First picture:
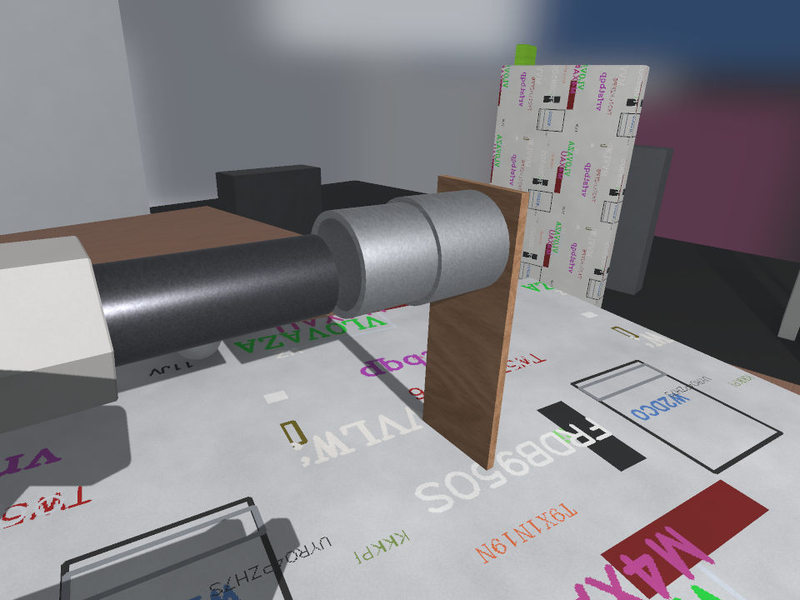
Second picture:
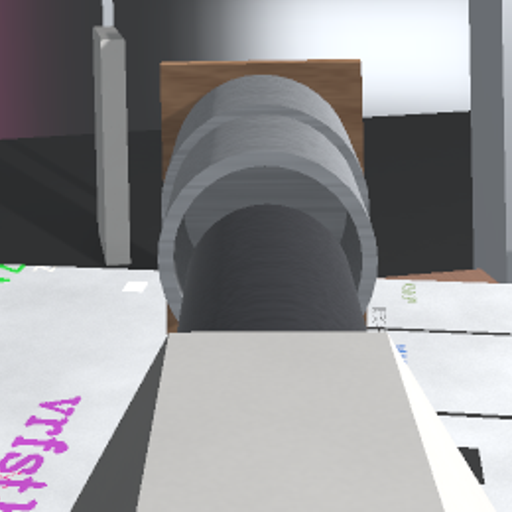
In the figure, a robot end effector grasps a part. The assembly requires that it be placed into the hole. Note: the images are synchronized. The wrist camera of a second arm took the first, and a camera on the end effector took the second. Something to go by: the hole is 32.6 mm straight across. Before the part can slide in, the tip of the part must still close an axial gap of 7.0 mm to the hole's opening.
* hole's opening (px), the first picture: (335, 265)
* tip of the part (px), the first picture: (317, 274)
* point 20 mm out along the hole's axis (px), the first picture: (281, 275)
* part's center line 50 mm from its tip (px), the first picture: (157, 305)
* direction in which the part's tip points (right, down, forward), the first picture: [0.79, -0.19, 0.59]
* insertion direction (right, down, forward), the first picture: [0.79, -0.20, 0.58]
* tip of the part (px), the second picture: (268, 286)
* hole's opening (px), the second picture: (267, 260)
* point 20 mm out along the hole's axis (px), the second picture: (269, 305)
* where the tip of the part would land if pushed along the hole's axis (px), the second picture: (268, 271)
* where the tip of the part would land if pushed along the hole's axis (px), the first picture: (335, 271)
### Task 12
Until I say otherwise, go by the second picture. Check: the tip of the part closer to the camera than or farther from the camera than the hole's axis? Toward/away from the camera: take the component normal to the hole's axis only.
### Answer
farther
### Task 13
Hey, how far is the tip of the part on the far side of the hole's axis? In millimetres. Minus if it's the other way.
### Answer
+2
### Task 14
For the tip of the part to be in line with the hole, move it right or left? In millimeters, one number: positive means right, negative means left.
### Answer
0
